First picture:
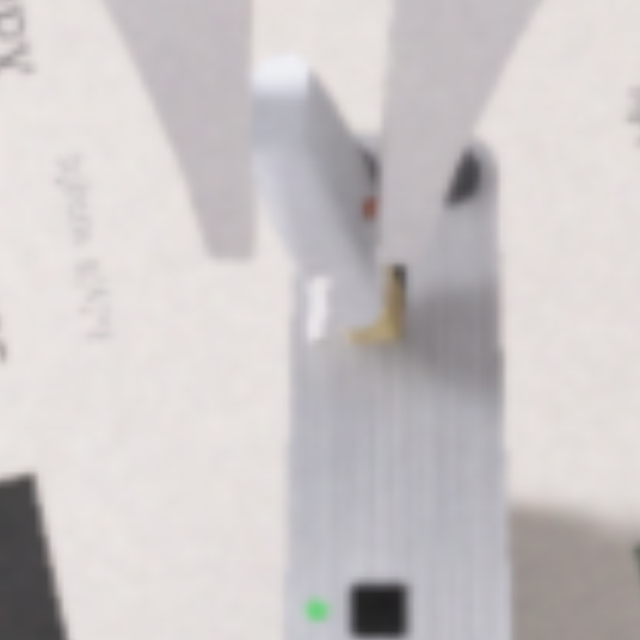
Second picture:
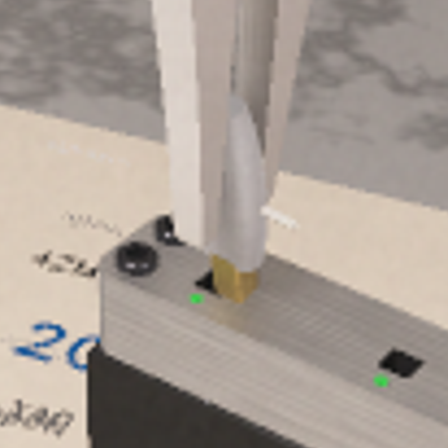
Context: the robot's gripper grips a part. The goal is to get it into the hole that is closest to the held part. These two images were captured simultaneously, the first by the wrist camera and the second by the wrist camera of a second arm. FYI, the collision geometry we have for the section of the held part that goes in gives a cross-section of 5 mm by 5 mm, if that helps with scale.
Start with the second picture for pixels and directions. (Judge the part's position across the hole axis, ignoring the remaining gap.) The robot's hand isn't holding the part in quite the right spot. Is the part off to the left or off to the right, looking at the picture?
It's off to the right.
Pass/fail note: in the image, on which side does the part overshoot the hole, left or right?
Right
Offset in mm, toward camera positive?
2.2 mm
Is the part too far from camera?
No
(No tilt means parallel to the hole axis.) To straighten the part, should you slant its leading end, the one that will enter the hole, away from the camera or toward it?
toward
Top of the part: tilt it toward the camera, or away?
Away
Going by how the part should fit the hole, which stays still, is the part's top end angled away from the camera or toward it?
The top end is angled 10 degrees toward the camera.
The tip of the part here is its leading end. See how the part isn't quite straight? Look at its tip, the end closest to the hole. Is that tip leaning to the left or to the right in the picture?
Right
